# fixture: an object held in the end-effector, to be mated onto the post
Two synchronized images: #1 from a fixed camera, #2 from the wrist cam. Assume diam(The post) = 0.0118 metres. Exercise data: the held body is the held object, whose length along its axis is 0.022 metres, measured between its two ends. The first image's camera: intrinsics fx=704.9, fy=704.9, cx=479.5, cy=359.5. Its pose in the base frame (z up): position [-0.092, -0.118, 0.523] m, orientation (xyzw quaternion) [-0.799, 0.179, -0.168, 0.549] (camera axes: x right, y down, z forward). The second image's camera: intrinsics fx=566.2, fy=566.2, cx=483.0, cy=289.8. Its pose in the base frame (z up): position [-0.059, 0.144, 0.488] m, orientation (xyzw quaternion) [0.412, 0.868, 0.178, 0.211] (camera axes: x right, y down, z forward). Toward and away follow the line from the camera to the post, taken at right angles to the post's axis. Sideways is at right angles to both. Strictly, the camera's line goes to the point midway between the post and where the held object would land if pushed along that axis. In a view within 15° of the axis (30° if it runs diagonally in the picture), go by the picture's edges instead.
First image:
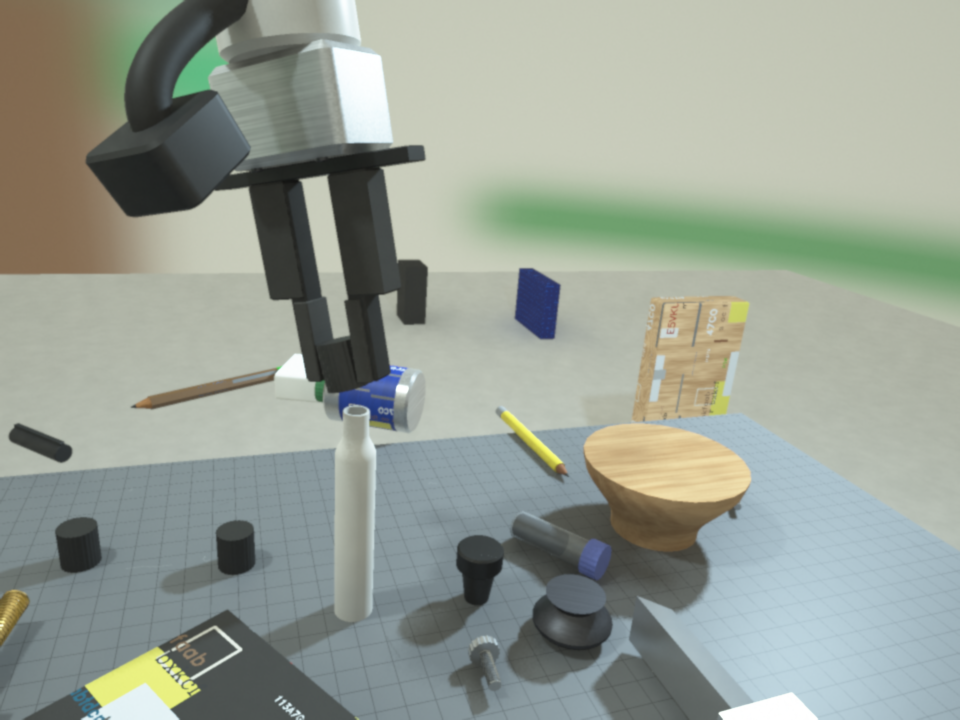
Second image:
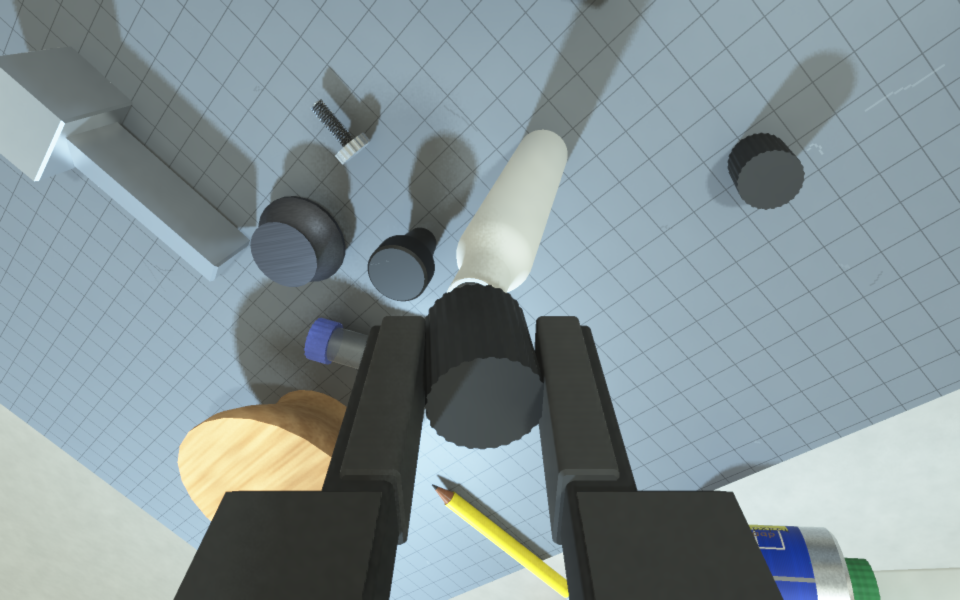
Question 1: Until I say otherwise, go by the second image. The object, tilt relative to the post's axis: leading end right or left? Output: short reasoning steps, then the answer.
Leading end at [474, 327]
20 mm back along its center line: [485, 399]
If it were straight, that would be at [445, 395]
The difference has a component of 38.3 px right
At about 6.27 px/mm, that's 38.3 / 6.27 = 6.1 mm
Its back end leans asin(6.1 / 20) = 18° that way, so its leading end points left
Answer: Left
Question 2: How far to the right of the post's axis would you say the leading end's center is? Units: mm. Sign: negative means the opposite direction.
2.4
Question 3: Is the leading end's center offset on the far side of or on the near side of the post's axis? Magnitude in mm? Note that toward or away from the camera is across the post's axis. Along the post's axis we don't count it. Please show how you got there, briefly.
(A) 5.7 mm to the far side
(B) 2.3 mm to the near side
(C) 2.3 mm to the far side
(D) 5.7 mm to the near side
The second image: leading end at [474, 327], post at [473, 302]
The first image: leading end at [349, 386], post at [356, 410]
Let g be the gap along the axis, d the offset away from the second image's camera, and s the offset to the right in the second image
s ≈ 2.4 mm
In the second image it looks 4.2 mm out along the axis: 0.55 g + 0.83 d - 0.02 s = 4.2
In the first image it looks 10.5 mm out along the axis: 0.91 g + 0.23 d + 0.34 s = 10.5
Solving: g = 11.2 mm, d = -2.3 mm
Answer: B
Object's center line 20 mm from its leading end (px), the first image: [338, 343]
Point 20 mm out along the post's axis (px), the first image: [356, 369]
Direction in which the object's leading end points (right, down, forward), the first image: [0.20, 0.96, 0.18]
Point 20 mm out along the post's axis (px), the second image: [446, 358]
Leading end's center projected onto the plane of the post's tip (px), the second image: [487, 298]
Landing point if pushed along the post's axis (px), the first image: [348, 410]
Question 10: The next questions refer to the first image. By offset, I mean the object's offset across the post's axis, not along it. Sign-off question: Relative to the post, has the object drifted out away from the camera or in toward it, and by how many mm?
Out away from the camera, 0.7 mm
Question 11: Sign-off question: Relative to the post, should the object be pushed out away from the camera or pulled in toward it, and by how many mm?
In toward the camera, 0.7 mm
